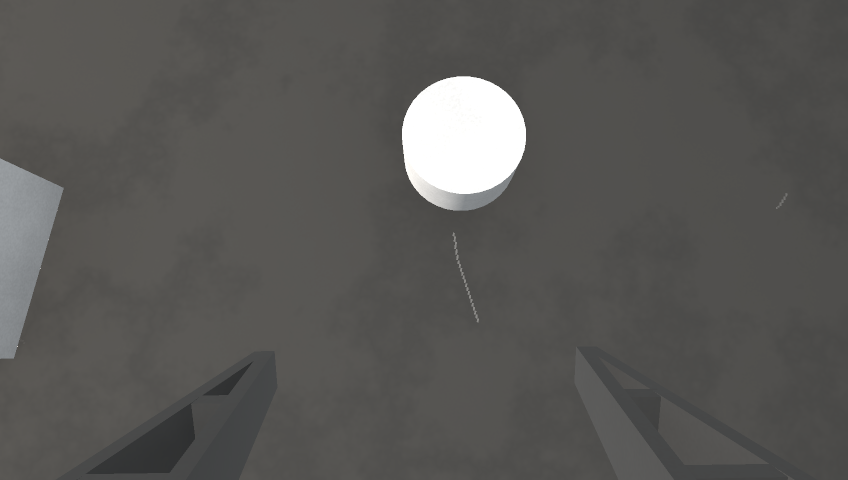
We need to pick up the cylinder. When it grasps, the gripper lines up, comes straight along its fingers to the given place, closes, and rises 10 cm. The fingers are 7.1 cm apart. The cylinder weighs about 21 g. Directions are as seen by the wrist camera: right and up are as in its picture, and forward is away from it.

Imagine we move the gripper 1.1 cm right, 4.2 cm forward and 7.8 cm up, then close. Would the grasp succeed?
No.

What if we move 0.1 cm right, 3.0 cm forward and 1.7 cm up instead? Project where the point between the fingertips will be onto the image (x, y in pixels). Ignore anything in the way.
(427, 285)

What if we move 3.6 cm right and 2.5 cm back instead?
(609, 394)

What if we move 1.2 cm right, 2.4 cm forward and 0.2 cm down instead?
(466, 356)

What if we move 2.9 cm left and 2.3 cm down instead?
(304, 465)

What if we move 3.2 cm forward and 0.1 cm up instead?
(425, 338)

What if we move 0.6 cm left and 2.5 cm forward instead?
(404, 347)

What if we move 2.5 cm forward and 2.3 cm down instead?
(425, 429)
